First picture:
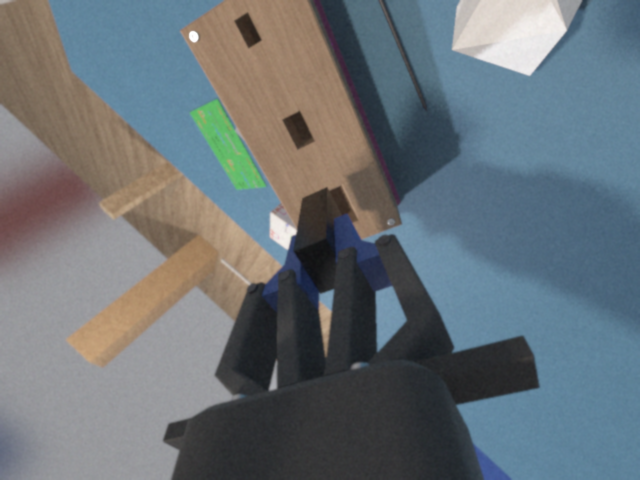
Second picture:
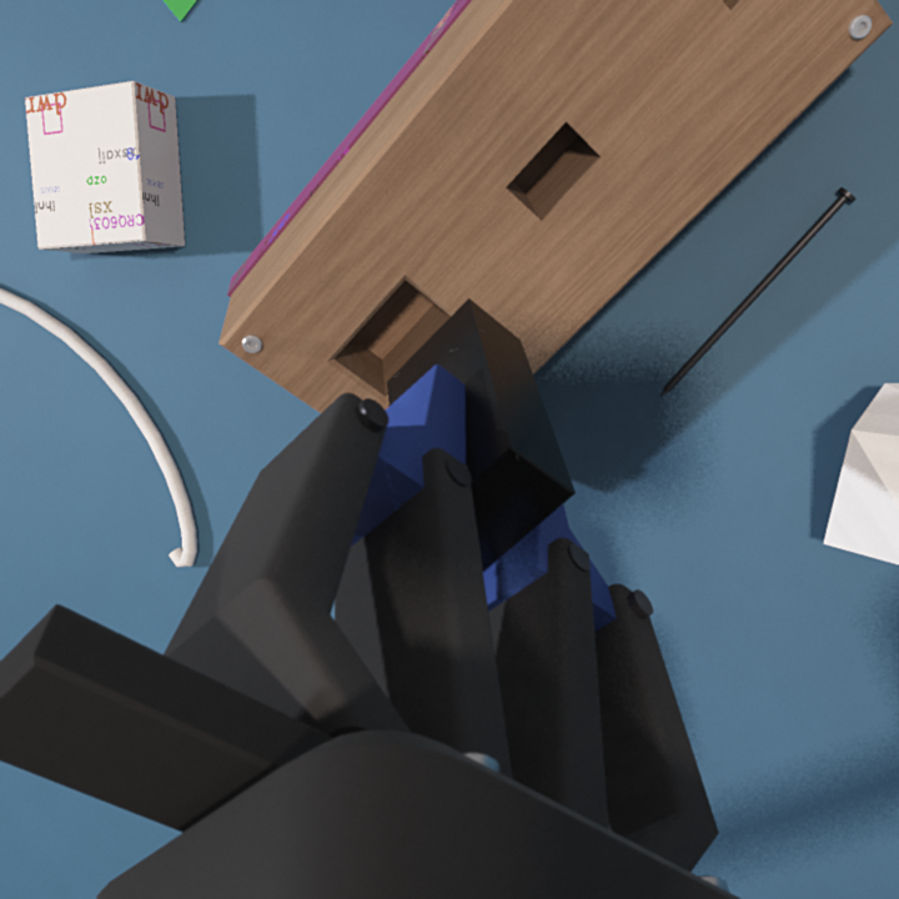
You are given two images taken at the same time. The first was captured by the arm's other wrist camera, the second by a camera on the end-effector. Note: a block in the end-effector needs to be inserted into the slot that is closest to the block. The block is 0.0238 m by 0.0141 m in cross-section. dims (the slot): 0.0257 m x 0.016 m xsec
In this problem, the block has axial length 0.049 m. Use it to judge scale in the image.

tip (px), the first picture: (325, 211)
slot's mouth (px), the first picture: (338, 209)
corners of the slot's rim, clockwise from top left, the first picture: (317, 196), (341, 185), (358, 221), (335, 230)
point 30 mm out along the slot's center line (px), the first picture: (336, 233)
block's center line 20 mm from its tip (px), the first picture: (324, 231)
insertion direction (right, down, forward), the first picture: [0.07, -0.52, 0.85]
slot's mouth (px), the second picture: (395, 342)
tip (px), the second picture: (453, 360)
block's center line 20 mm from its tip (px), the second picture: (465, 416)
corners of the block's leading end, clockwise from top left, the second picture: (468, 297), (520, 339), (438, 418), (386, 381)
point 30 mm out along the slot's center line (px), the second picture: (403, 406)
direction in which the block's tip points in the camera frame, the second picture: [-0.11, -0.58, 0.81]
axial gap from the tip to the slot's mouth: 31.0 mm
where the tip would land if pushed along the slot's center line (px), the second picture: (438, 298)
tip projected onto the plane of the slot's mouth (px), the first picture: (328, 188)
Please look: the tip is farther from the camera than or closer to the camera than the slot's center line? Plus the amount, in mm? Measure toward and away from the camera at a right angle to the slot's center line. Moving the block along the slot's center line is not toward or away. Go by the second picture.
9.0 mm closer
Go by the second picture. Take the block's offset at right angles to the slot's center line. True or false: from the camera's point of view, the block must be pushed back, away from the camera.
True
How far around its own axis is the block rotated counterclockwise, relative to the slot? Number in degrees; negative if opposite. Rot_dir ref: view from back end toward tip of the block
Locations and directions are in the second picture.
0
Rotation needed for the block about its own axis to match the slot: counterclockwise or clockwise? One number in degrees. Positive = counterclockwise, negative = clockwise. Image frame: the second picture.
0
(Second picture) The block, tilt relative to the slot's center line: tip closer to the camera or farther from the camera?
closer
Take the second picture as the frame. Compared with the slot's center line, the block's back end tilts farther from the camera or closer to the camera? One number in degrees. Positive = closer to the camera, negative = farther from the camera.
-3
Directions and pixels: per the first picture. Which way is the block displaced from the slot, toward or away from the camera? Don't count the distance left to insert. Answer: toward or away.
toward
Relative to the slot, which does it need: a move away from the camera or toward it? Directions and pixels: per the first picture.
away
